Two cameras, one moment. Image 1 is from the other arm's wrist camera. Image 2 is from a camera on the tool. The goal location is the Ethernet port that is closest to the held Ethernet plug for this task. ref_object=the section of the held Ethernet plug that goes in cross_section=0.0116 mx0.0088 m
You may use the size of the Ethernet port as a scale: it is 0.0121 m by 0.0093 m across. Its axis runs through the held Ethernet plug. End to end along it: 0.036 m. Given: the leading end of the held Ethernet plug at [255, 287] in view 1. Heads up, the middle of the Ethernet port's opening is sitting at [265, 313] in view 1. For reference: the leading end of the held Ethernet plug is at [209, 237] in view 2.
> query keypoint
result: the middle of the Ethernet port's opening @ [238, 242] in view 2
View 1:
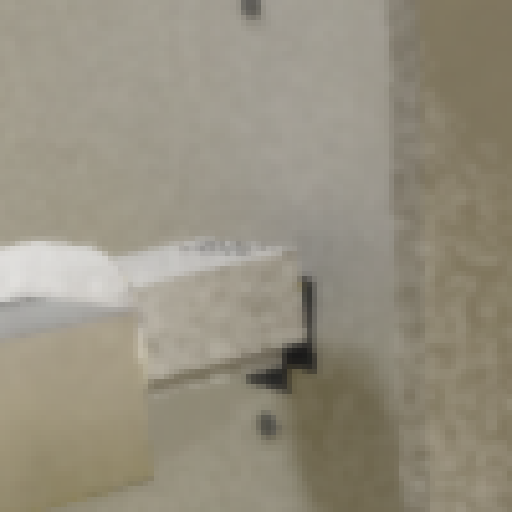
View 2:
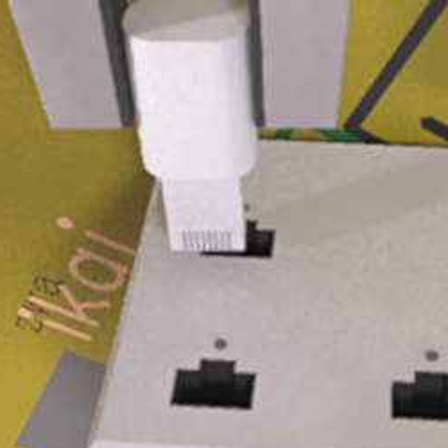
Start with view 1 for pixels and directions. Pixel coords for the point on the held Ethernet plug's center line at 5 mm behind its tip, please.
[199, 301]

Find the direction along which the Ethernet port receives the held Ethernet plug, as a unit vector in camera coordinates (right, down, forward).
[0.76, -0.20, 0.62]

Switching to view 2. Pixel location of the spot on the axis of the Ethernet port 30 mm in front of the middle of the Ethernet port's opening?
[225, 81]

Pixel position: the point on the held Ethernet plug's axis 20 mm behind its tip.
[198, 128]

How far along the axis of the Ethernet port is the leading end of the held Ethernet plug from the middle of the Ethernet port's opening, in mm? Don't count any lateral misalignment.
4 mm

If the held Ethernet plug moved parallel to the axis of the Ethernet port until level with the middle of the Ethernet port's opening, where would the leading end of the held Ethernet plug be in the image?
[211, 254]

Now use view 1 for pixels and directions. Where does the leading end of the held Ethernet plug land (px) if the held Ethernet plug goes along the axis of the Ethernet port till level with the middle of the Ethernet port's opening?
[297, 279]

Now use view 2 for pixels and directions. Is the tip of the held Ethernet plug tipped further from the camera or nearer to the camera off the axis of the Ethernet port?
nearer

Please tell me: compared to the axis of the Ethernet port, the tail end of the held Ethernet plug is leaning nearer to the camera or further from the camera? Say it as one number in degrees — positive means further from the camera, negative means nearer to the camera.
2

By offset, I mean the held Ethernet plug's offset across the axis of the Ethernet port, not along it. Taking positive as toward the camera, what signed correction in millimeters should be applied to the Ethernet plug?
-2 mm

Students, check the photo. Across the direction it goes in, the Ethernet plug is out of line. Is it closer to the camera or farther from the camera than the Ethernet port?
Closer

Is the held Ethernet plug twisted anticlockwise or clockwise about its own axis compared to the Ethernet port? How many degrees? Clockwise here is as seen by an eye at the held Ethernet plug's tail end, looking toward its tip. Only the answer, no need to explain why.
4° anticlockwise

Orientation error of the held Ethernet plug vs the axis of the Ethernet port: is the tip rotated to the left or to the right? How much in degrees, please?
0°

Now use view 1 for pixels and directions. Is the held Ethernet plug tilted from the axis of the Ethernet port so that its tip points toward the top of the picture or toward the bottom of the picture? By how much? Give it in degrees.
2° up
